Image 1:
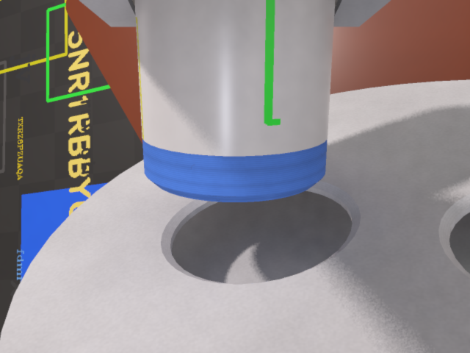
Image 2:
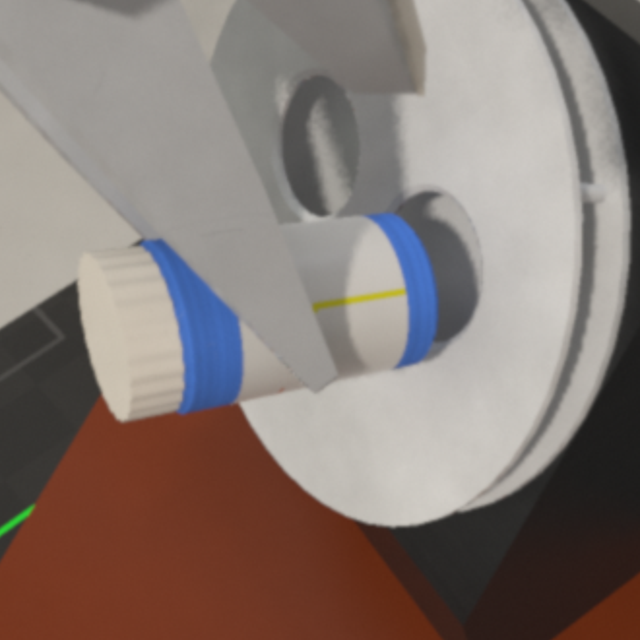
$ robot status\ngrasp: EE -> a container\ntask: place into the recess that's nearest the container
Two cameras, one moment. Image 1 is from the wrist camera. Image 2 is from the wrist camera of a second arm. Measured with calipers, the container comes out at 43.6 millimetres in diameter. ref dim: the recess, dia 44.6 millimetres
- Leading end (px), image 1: [235, 175]
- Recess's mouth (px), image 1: [258, 221]
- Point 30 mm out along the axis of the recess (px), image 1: [237, 104]
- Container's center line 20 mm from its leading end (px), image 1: [235, 92]
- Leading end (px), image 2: [403, 289]
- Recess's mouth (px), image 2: [425, 267]
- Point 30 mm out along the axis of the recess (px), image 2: [341, 272]
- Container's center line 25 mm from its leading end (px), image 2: [321, 302]
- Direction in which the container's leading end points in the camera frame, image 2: [0.79, -0.21, 0.58]
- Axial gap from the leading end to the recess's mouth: 11.0 mm
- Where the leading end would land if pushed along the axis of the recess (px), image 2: [432, 287]
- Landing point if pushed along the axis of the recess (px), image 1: [242, 213]

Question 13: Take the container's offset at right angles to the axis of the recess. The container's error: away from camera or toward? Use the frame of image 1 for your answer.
Away from the camera.

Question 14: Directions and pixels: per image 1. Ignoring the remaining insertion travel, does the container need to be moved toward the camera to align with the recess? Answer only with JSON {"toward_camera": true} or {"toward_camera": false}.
{"toward_camera": true}

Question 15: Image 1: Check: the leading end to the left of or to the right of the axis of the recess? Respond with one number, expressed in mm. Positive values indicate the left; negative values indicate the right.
3.5

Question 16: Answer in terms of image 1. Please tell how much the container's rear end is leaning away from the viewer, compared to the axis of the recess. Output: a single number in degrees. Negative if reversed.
8

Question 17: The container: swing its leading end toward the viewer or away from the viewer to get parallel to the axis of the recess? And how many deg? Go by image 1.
Away, 8°

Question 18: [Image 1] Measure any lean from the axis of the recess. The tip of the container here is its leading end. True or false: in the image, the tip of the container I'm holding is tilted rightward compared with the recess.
False
